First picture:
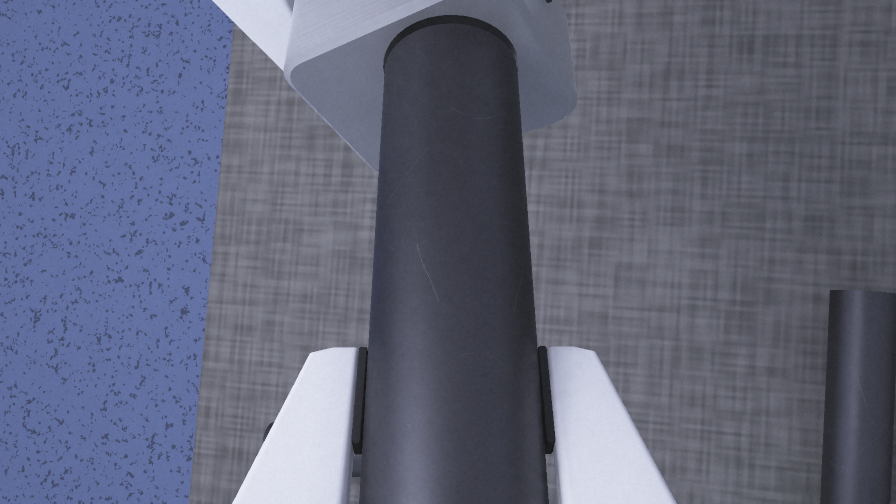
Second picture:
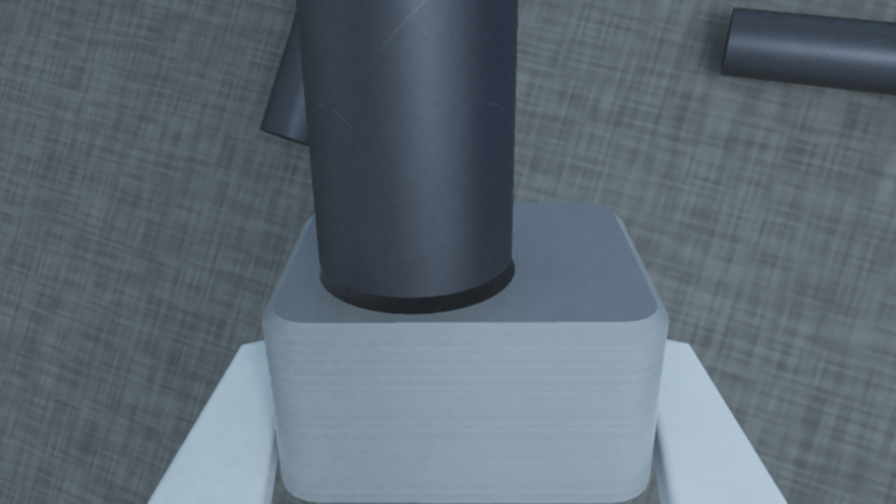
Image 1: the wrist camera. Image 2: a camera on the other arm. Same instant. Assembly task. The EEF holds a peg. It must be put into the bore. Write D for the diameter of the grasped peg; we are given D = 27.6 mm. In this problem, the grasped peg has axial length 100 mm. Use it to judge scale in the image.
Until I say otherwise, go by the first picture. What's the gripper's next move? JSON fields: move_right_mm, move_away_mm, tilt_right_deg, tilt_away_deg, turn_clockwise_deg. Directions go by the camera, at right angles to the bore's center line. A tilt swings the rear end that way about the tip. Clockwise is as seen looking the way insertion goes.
{"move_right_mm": 0.0, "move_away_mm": 0.3, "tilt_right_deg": 0, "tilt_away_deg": 0, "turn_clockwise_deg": 0}

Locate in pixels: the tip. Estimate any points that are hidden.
(450, 76)

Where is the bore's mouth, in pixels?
(450, 68)

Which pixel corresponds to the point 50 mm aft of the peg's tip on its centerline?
(452, 282)

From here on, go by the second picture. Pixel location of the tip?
(415, 252)

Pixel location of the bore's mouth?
(417, 266)

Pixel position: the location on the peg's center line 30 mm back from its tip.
(409, 39)

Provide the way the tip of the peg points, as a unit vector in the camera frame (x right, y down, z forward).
[0.01, 0.91, 0.42]

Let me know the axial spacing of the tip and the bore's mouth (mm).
2 mm

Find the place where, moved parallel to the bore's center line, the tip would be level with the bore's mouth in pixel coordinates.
(416, 267)

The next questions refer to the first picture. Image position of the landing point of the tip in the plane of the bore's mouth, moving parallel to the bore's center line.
(450, 68)
